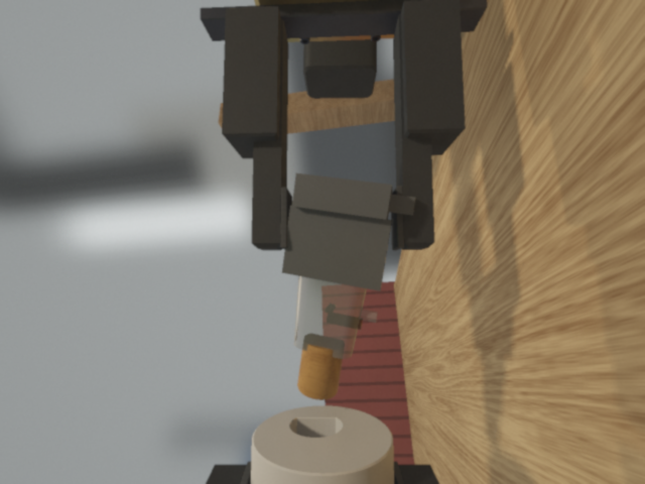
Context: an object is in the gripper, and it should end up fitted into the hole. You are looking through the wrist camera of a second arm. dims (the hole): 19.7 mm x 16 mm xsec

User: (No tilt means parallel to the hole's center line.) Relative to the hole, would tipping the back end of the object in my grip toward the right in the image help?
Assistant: No
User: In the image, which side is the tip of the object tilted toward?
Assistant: Left
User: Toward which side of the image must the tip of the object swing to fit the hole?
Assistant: Right
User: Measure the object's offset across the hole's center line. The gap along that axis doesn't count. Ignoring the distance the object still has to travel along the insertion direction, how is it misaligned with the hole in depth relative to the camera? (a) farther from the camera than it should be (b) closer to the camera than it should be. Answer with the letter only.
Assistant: a
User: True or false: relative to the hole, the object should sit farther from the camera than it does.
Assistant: False
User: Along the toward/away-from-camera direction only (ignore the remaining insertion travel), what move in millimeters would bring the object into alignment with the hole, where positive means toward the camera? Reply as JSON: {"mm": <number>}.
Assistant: {"mm": 13}
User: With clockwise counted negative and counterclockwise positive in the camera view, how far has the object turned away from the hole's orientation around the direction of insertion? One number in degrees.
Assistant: -11.8°
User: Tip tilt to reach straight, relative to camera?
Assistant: 11.9° toward the camera.
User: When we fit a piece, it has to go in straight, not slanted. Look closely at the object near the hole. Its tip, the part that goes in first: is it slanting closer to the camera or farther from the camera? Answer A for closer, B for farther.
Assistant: B
